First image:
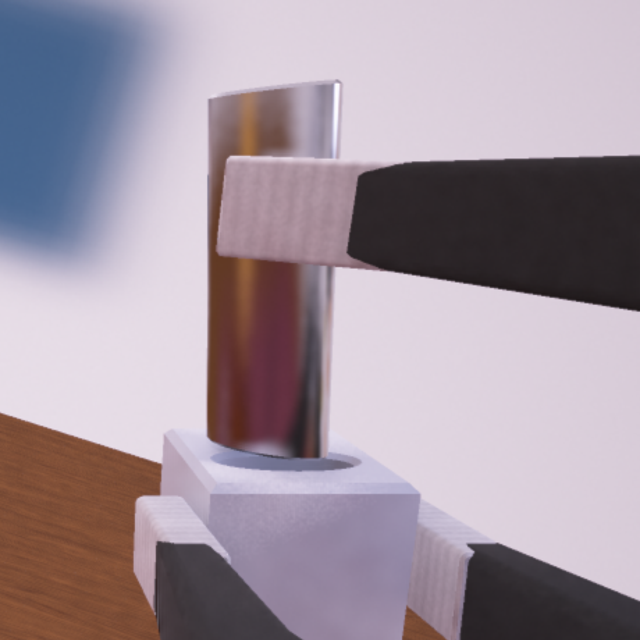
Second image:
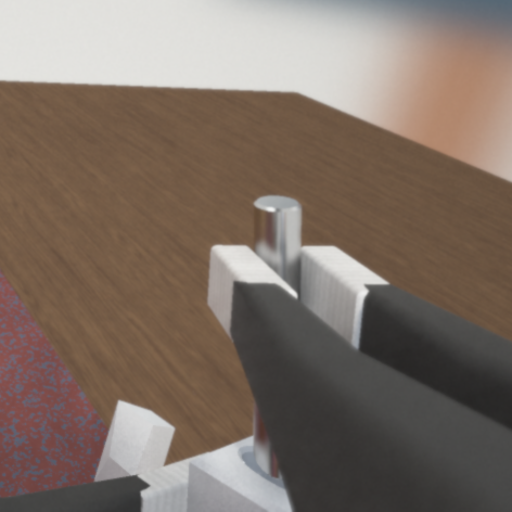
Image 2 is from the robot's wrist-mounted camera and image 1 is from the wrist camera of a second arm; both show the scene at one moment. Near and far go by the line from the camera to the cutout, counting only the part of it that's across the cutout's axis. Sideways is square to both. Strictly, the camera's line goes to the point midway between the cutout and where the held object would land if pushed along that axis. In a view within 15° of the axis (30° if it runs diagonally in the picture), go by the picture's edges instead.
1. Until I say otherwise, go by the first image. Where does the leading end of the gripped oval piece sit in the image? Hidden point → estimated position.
(264, 447)

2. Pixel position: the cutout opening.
(285, 459)

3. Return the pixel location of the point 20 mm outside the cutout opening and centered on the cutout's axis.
(295, 347)

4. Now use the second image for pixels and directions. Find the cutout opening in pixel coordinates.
(288, 472)

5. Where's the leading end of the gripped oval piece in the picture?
(275, 456)

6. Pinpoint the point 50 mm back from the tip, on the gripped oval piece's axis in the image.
(276, 245)

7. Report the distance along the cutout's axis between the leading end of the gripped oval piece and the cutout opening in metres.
0.0021 m

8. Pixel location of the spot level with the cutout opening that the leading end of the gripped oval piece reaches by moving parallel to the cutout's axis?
(275, 464)

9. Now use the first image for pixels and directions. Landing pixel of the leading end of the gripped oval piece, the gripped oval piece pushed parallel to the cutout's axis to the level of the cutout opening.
(263, 459)

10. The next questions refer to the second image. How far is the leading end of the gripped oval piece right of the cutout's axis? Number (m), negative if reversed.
-0.0029

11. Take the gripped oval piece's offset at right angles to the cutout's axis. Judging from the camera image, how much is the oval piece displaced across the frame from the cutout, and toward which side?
2.9 mm toward the left

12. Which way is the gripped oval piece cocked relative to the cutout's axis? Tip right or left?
Right

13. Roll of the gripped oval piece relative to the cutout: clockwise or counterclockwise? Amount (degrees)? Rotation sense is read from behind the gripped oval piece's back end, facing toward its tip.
Clockwise, 48°

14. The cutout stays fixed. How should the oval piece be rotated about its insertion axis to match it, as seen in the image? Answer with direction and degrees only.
counterclockwise 48 degrees

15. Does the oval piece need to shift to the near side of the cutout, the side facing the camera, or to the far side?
near

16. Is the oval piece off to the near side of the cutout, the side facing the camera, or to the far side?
far

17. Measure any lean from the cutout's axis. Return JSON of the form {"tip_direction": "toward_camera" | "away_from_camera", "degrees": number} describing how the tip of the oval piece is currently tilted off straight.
{"tip_direction": "toward_camera", "degrees": 2}

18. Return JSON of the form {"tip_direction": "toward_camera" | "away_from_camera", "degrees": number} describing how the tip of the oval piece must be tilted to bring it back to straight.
{"tip_direction": "away_from_camera", "degrees": 2}

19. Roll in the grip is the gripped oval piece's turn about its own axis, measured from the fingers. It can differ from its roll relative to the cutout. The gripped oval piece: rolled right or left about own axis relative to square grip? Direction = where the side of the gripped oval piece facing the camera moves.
Left

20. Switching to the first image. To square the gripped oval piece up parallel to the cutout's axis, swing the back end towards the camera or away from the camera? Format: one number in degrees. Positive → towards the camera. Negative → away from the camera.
-2
